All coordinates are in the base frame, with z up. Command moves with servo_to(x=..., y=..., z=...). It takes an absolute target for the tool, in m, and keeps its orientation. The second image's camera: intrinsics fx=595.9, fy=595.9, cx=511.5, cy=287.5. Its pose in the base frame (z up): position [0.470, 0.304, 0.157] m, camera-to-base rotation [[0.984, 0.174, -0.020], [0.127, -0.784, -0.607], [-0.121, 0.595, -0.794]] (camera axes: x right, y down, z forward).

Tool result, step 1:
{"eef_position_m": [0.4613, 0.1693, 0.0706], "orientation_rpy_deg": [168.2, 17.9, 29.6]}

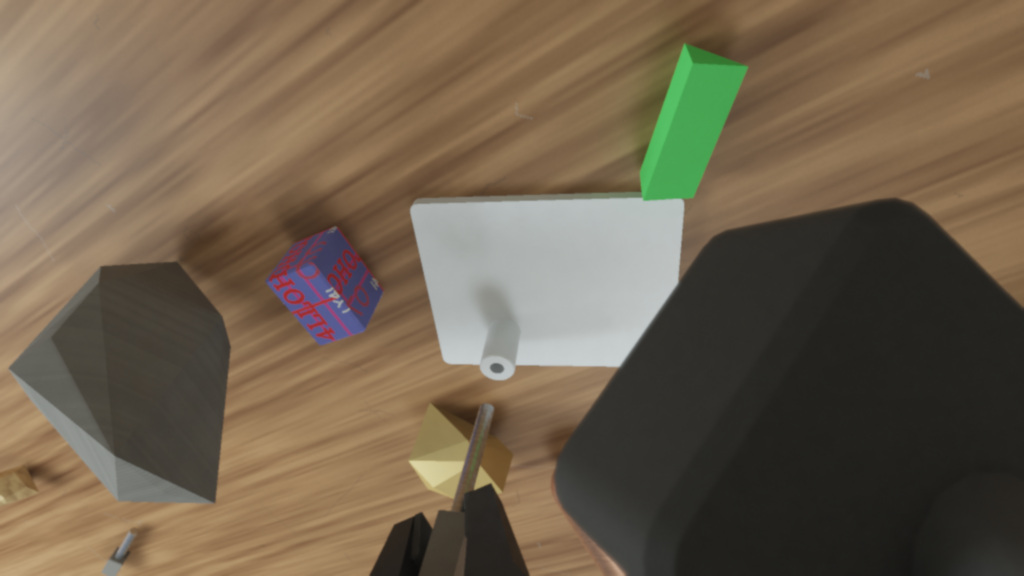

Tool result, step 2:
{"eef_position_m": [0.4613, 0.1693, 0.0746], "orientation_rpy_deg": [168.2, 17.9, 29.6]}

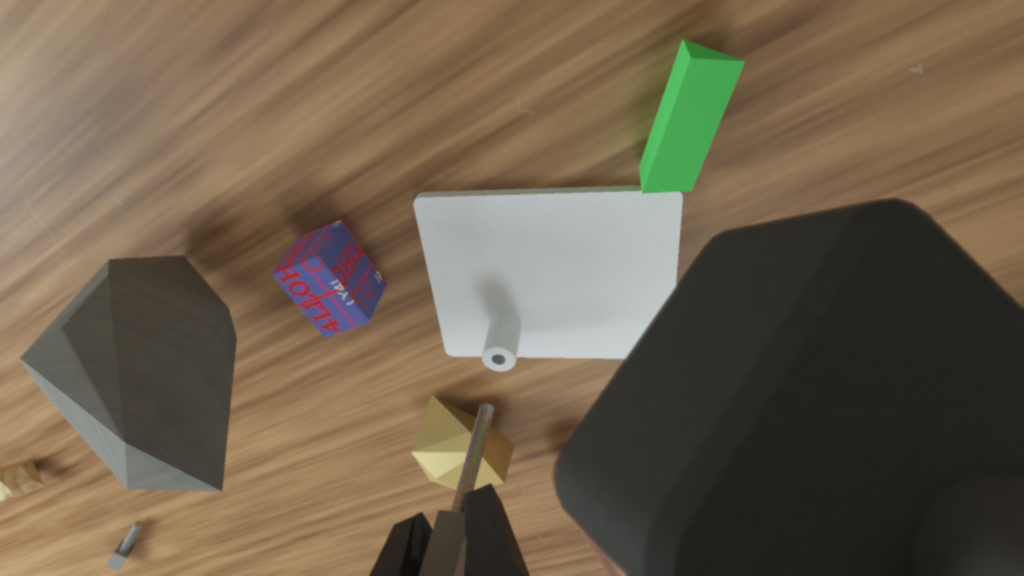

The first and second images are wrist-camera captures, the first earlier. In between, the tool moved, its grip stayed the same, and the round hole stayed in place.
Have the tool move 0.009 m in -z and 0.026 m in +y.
servo_to(x=0.4613, y=0.1953, z=0.0656)

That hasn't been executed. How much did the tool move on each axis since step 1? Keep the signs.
[0.0000, 0.0000, 0.0040]
